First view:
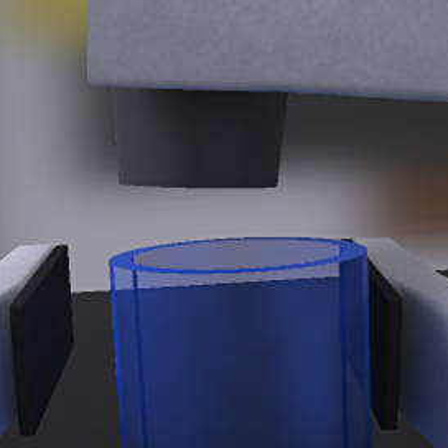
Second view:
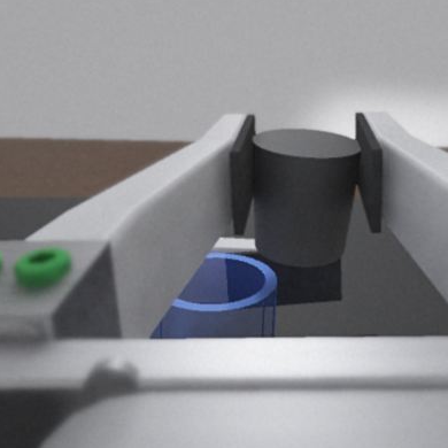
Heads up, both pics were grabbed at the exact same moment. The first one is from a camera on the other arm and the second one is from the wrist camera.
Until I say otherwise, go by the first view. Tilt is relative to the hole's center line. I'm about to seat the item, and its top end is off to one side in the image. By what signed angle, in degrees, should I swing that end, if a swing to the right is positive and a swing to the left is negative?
-4°
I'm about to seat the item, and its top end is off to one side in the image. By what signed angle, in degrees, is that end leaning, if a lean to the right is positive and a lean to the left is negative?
4°
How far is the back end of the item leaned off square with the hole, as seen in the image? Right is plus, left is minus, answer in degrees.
4°
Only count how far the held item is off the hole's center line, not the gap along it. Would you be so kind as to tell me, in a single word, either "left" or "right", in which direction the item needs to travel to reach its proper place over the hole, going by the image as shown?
right
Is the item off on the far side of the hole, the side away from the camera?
Yes
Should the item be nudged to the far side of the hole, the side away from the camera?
No
